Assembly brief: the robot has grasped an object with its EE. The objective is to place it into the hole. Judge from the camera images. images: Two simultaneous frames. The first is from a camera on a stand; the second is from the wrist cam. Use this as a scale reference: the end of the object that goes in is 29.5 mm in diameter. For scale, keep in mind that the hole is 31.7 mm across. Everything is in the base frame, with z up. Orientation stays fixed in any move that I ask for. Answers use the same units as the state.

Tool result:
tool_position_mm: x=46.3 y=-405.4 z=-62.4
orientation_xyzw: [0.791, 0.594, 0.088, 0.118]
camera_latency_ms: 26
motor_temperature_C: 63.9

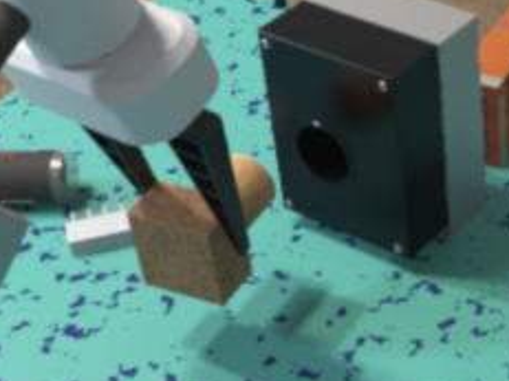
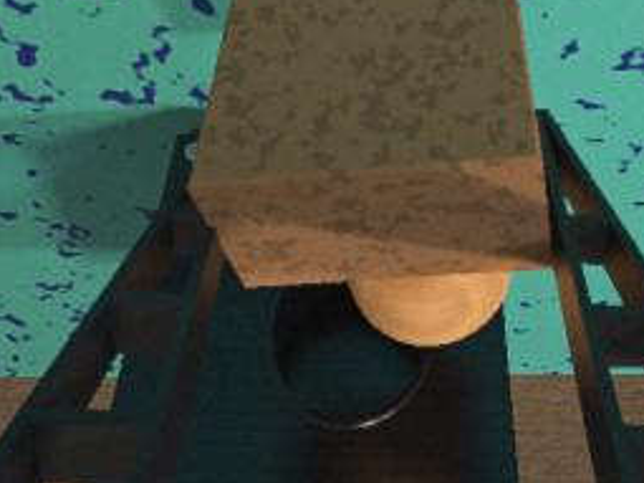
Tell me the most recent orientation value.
[0.791, 0.594, 0.088, 0.118]
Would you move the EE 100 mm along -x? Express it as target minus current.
x=-100.0 y=0.0 z=0.0
